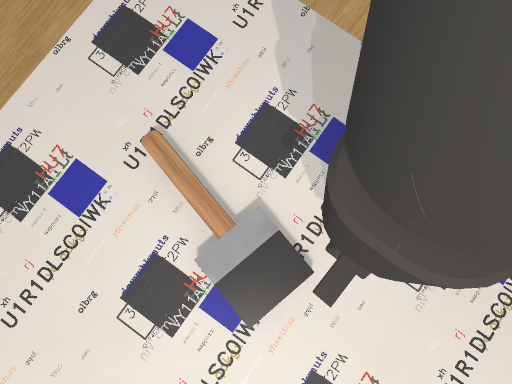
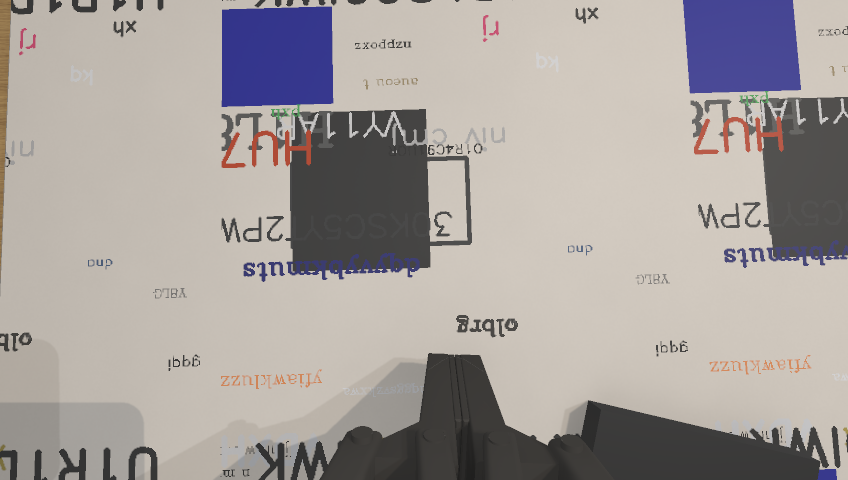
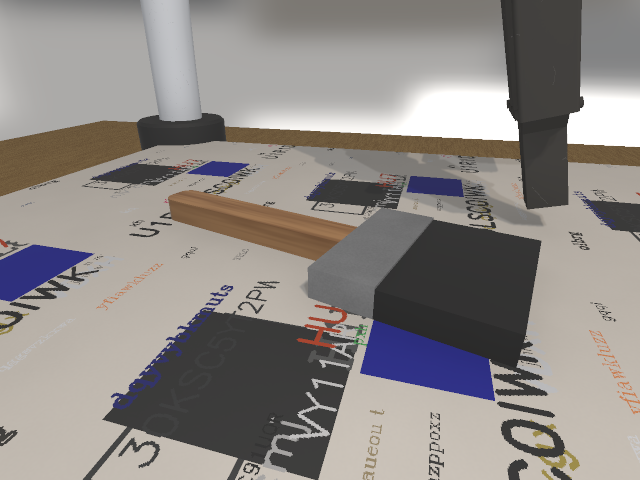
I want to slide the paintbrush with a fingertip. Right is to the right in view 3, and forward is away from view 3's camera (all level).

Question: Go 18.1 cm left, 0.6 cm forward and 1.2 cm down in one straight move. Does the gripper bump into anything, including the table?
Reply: Yes
